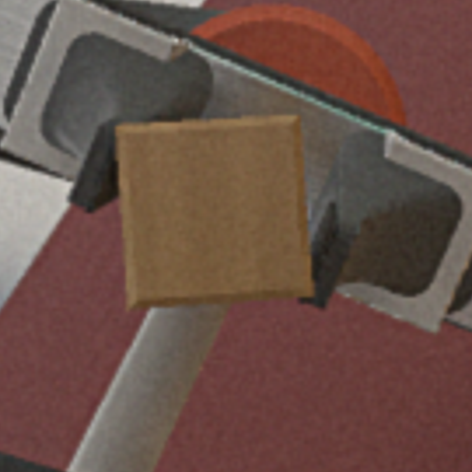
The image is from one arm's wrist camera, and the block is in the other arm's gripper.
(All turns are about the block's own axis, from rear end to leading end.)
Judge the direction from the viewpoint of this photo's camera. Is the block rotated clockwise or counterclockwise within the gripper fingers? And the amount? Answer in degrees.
counterclockwise, 27.2°

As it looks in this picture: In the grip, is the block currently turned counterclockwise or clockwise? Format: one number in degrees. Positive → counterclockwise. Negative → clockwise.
27.2
